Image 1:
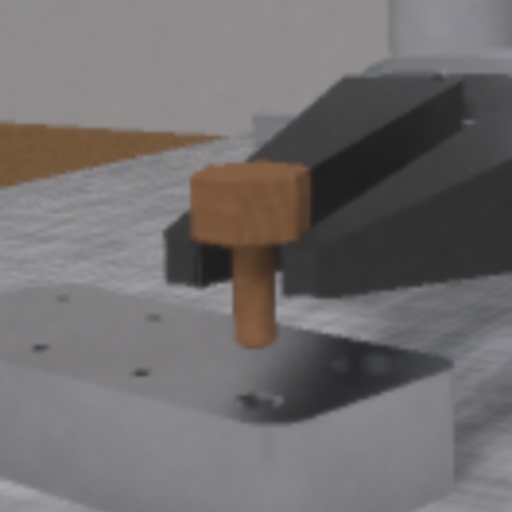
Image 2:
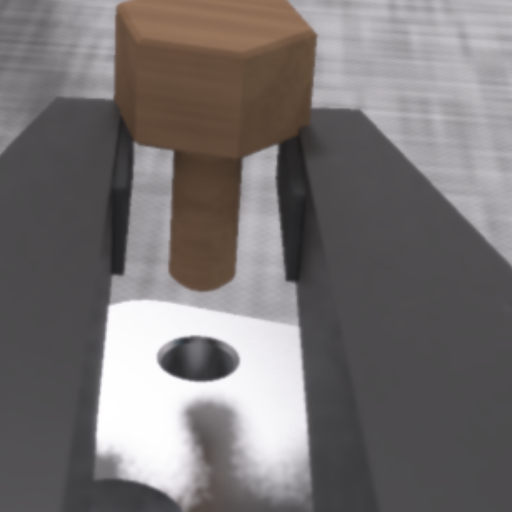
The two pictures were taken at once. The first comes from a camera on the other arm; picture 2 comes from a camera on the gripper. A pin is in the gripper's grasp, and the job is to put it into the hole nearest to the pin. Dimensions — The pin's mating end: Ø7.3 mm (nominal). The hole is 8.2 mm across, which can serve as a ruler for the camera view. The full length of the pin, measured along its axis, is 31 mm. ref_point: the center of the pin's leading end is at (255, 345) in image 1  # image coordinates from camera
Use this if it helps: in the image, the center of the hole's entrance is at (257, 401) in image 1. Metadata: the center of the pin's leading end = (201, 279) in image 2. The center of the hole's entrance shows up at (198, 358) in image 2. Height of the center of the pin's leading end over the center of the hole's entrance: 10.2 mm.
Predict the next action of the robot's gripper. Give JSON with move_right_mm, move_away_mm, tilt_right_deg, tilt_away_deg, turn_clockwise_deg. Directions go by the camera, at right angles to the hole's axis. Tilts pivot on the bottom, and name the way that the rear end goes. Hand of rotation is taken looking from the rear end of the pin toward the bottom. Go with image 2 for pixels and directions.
{"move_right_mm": 0.1, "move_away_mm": 0.0, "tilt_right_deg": 0, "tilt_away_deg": 0, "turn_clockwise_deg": 0}
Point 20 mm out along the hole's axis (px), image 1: (253, 289)
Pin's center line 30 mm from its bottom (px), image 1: (250, 173)
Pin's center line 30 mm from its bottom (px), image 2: (215, 20)
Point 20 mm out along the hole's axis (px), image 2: (206, 199)
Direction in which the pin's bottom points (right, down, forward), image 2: [-0.04, 0.90, 0.44]
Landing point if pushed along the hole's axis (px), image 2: (197, 358)
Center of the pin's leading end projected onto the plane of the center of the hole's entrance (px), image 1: (257, 401)
